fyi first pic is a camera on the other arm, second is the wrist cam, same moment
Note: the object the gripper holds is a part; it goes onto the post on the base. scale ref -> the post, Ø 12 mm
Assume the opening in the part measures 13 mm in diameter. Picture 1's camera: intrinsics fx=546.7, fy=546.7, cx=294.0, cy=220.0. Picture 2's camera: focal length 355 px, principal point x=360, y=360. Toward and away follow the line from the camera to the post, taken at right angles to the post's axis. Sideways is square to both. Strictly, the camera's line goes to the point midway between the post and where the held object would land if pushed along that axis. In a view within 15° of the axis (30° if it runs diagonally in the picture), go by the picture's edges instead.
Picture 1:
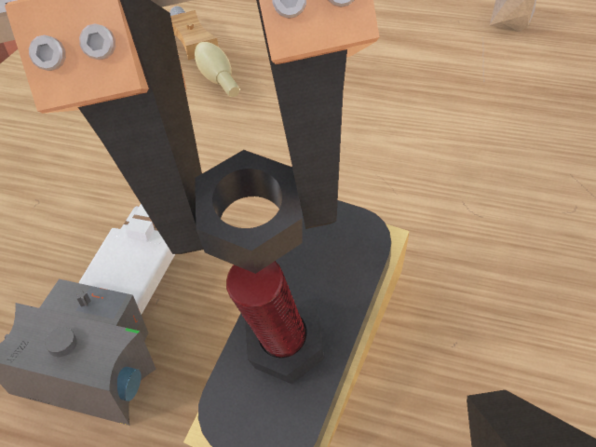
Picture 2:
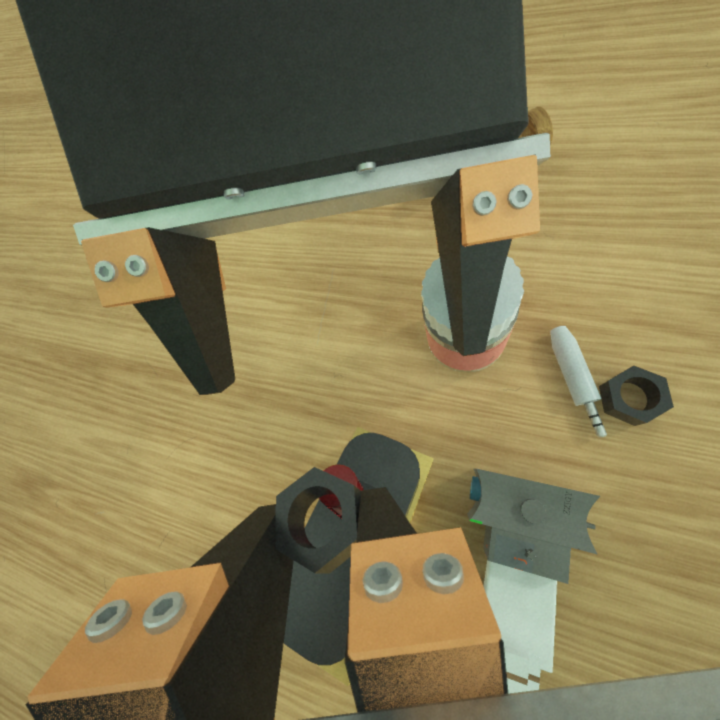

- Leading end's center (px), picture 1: x=251, y=224
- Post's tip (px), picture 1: x=253, y=278
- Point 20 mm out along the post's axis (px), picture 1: x=230, y=234
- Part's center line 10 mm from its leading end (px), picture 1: x=247, y=198
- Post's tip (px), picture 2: x=336, y=485
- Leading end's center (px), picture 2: x=328, y=521
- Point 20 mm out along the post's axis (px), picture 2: x=320, y=465
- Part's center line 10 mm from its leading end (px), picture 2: x=314, y=516
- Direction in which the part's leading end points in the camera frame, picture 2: [0.25, 0.50, 0.83]
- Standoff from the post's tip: 5.0 mm
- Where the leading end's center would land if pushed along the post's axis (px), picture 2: x=332, y=524
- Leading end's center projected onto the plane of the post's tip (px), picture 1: x=256, y=235

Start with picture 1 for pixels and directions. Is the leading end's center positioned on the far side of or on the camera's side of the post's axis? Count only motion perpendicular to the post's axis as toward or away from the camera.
Far side

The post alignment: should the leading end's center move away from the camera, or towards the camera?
Towards

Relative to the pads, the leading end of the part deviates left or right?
Left

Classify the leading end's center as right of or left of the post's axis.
Right

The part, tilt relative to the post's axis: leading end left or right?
Left

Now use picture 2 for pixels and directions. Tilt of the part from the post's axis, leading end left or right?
Right

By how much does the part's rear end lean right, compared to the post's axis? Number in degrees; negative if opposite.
-7
